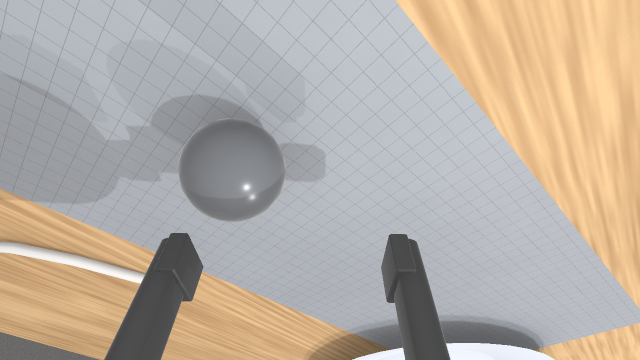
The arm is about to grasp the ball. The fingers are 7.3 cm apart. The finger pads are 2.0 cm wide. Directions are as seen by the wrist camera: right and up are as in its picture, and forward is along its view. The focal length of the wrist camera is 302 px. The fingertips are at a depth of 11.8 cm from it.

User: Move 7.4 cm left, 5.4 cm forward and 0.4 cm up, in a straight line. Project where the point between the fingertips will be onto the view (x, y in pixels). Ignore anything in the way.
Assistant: [170, 221]

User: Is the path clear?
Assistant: Yes

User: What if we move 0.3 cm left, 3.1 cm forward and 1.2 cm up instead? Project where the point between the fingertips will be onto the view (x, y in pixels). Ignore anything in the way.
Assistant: [290, 211]

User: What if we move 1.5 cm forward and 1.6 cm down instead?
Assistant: [293, 280]

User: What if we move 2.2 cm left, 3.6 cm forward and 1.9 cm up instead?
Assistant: [253, 197]

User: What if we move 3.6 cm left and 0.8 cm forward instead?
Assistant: [206, 246]
